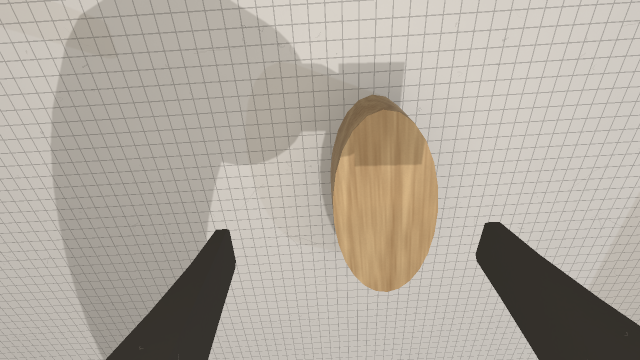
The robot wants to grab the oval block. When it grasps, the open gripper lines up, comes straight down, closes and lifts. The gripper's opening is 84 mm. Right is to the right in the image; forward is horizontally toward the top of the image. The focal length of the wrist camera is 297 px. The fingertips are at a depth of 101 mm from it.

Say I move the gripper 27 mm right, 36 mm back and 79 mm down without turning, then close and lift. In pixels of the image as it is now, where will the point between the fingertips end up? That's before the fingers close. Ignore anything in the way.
(379, 203)

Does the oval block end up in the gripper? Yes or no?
Yes
